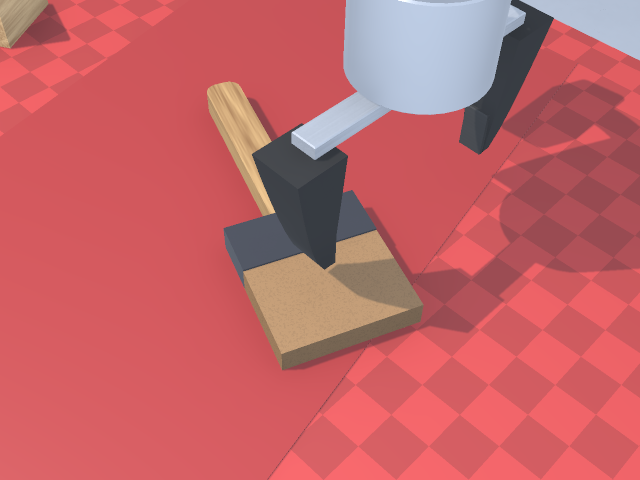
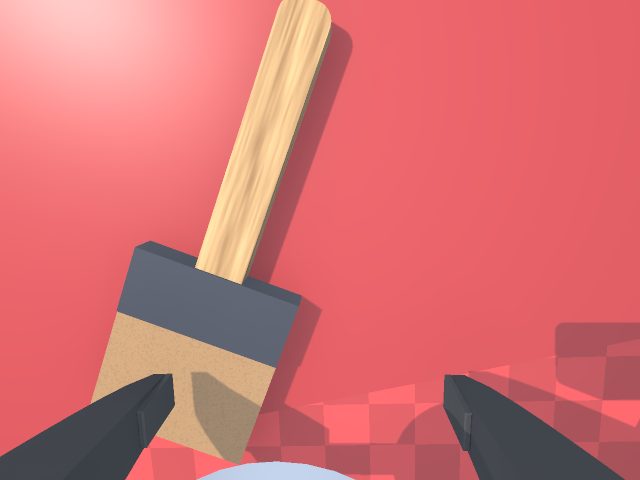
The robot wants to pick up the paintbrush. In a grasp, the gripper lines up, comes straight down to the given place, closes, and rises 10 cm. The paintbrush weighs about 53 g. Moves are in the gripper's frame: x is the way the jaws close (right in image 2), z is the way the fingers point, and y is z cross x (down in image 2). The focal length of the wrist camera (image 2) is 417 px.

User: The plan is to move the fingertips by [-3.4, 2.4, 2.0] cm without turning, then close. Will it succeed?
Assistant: No.

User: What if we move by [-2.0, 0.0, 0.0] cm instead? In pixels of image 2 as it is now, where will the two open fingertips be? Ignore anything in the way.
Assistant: [119, 388] and [385, 389]
